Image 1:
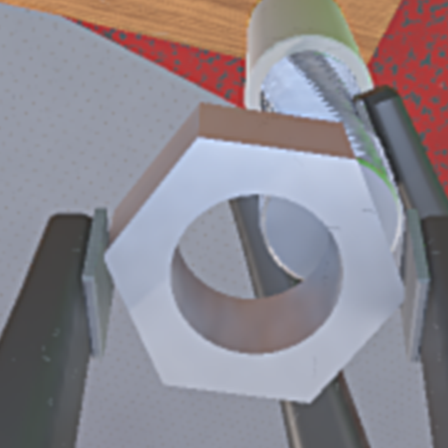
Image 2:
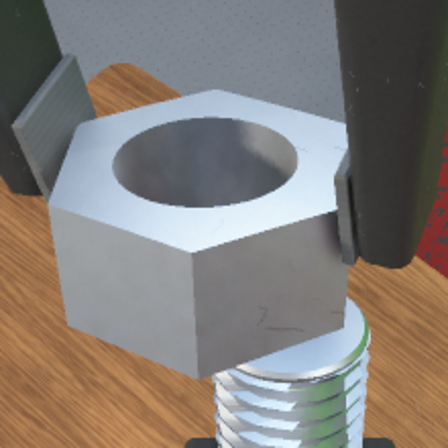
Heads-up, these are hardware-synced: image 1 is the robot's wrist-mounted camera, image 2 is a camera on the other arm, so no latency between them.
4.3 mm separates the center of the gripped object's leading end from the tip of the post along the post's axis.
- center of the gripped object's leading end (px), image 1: (253,227)
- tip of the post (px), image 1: (332,222)
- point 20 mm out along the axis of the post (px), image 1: (340,267)
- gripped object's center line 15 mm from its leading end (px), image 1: (255,262)
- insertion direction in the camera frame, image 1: [0.04, -0.38, 0.92]
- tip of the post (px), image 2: (289,323)
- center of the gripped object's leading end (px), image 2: (209,279)
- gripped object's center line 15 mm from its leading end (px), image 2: (206,192)
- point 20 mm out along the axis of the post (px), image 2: (289,205)
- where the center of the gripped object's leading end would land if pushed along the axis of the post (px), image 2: (210,302)
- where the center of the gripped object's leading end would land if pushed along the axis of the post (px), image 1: (253,218)
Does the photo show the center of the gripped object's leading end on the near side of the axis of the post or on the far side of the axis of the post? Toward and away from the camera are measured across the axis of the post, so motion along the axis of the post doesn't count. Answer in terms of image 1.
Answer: near side
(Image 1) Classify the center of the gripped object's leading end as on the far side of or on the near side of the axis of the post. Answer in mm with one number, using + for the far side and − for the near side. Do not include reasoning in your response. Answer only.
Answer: -1.8
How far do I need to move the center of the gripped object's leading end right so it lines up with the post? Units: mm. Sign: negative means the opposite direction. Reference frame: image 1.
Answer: 12.8
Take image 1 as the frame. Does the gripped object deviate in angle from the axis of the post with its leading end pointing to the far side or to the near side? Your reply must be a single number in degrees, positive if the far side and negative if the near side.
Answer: -1
